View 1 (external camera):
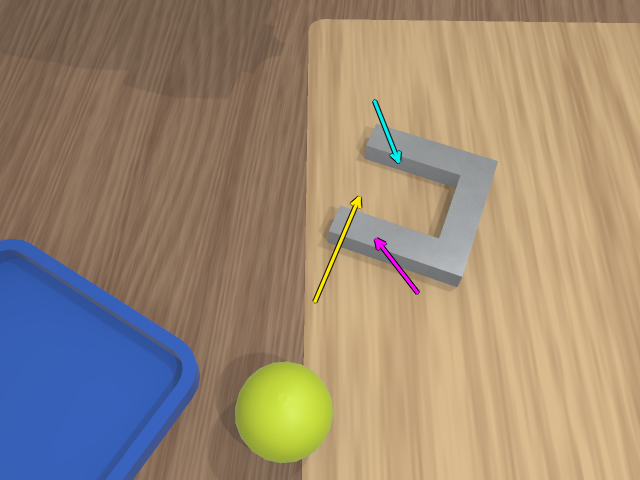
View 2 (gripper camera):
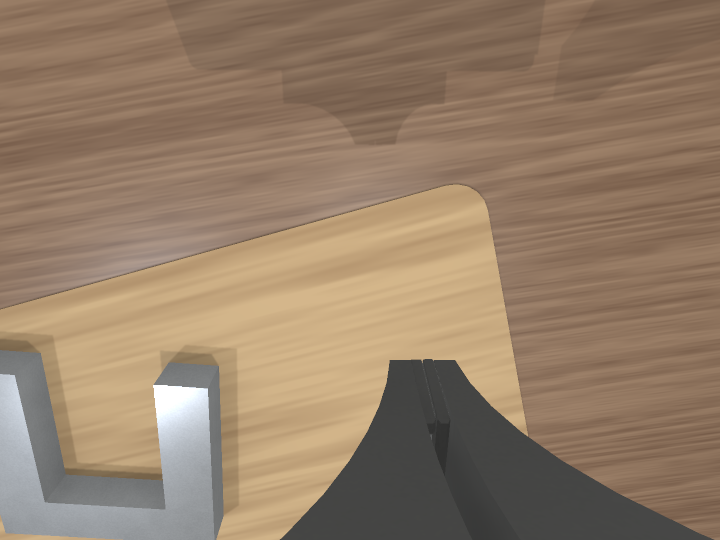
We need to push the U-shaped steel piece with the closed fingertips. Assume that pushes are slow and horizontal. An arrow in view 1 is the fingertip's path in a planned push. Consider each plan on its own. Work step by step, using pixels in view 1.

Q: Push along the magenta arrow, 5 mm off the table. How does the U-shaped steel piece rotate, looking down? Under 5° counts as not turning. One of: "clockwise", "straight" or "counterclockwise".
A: Center of mass: [425, 204]
Path: [417, 292] to [376, 239]
Looking along the push, its line passes 43 mm left of the center of mass.
Pushing on the left turns it clockwise.
Answer: clockwise

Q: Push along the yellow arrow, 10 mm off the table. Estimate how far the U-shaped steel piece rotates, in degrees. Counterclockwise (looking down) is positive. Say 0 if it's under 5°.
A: Center of mass: [425, 204]
Path: [315, 301] to [359, 198]
Looking along the push, its line passes 43 mm left of the center of mass.
Pushing on the left turns it clockwise.
Answer: -24
